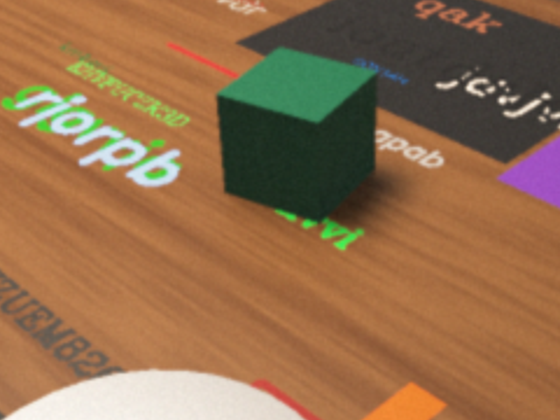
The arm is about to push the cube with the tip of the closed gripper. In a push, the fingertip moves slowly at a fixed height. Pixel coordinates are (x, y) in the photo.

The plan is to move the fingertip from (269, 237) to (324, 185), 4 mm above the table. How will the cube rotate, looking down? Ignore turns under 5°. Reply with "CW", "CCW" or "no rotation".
CCW
